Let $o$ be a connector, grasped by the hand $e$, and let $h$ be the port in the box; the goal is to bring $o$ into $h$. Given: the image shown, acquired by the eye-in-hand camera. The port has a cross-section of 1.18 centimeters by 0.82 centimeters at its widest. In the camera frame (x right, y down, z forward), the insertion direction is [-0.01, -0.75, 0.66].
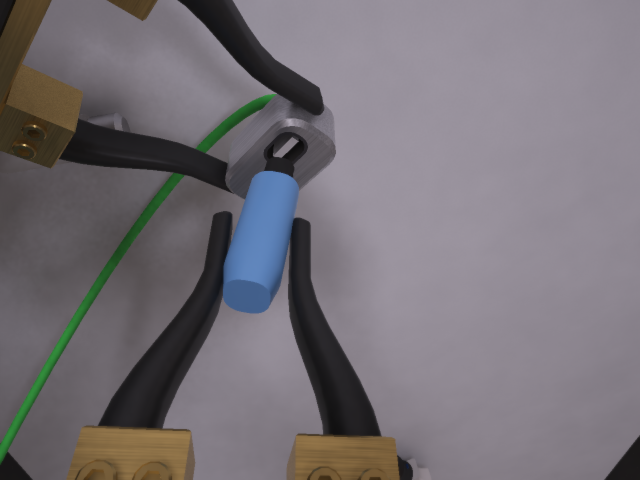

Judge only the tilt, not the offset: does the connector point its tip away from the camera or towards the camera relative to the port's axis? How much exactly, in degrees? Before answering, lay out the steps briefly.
Tip at [279, 174]
30 mm back along its center line: [258, 251]
If it were straight, that would be at [274, 261]
The difference has a component of 7.5 px towards the camera
At about 2.69 px/mm, that's 7.5 / 2.69 = 2.8 mm
Its rear end leans asin(2.8 / 30) = 5° that way, so its tip points away from the camera
Answer: away, 5°
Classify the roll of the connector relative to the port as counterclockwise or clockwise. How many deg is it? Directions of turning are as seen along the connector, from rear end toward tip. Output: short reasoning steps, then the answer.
Across its tip, its midline runs from [265, 171] to [293, 176]
Matched to the port, that would run from [268, 165] to [290, 182]
So it's rolled about 33° counterclockwise
Answer: counterclockwise, 33°
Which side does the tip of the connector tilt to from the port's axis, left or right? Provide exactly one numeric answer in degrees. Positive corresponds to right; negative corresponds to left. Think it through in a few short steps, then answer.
Tip at [279, 174]
30 mm back along its center line: [258, 251]
If it were straight, that would be at [274, 261]
The difference has a component of 15.8 px left
At about 4.35 px/mm, that's 15.8 / 4.35 = 3.6 mm
Its rear end leans asin(3.6 / 30) = 7° that way, so its tip points right
Answer: 7
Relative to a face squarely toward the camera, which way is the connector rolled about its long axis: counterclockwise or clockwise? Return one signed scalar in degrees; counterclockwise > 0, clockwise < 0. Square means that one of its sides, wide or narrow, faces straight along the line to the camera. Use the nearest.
7
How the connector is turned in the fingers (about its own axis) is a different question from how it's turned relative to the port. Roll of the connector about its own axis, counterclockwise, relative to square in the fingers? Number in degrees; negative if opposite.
0
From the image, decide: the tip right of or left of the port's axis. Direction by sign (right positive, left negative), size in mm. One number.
-1.3
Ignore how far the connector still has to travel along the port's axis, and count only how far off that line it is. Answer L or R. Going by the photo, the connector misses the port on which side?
L
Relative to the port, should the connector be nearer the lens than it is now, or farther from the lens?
Farther
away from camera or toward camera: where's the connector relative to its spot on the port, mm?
toward camera, 1.3 mm
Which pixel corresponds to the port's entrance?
[285, 150]
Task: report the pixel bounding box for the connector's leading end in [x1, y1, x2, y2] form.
[264, 156, 294, 190]
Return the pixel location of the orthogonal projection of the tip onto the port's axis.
[284, 177]
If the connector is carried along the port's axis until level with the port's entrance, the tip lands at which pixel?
[281, 146]
